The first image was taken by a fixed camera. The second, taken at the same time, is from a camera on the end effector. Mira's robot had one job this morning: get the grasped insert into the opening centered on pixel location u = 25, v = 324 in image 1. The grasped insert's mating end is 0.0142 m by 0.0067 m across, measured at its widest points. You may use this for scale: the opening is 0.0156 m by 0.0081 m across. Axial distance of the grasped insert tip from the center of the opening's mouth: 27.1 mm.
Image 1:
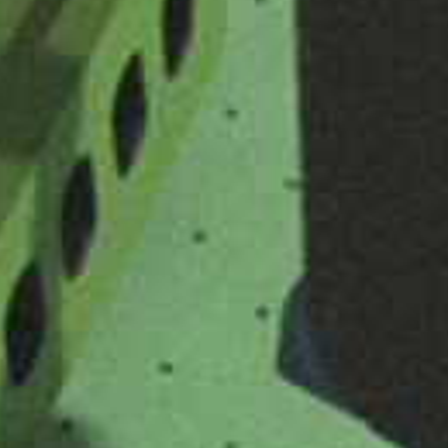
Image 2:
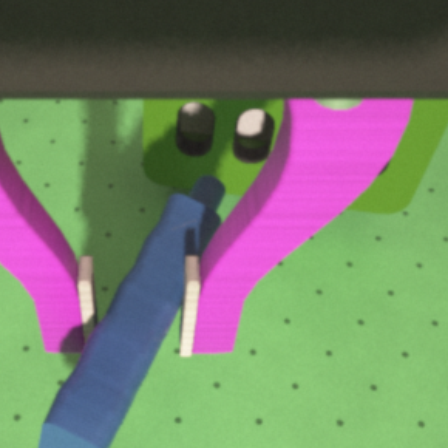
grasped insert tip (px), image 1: (295, 320)
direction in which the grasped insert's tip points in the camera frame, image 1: [-0.85, -0.43, 0.30]
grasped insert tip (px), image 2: (206, 197)
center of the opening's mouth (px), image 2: (194, 130)
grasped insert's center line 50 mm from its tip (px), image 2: (106, 386)
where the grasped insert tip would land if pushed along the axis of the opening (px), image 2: (220, 115)
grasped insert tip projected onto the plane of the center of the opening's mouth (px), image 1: (42, 248)
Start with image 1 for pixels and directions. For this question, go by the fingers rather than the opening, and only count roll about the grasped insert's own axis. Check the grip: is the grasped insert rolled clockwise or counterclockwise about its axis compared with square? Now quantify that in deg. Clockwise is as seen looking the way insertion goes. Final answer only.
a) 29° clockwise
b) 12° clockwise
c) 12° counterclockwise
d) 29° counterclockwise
b
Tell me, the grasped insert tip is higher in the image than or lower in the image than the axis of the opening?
higher
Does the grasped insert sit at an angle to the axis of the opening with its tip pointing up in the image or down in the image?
up
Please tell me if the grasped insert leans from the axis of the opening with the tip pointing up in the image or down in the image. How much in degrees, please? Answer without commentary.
up, 12°
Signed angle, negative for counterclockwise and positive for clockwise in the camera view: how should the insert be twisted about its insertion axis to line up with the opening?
-12°
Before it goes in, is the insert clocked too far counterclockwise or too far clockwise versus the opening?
clockwise
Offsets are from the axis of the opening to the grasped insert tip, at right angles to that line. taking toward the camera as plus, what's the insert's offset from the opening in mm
+1.7 mm
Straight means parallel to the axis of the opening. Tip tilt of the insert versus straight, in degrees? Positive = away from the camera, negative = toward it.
+7°
